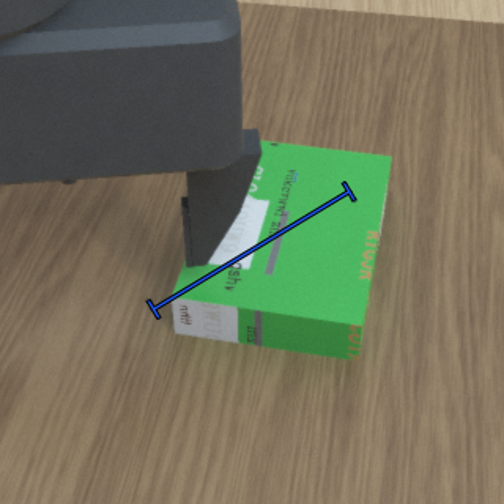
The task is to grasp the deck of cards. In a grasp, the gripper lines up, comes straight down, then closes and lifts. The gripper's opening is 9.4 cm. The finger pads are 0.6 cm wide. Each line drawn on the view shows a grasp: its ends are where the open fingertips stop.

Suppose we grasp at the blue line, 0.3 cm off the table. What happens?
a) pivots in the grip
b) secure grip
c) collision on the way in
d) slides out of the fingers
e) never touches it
c
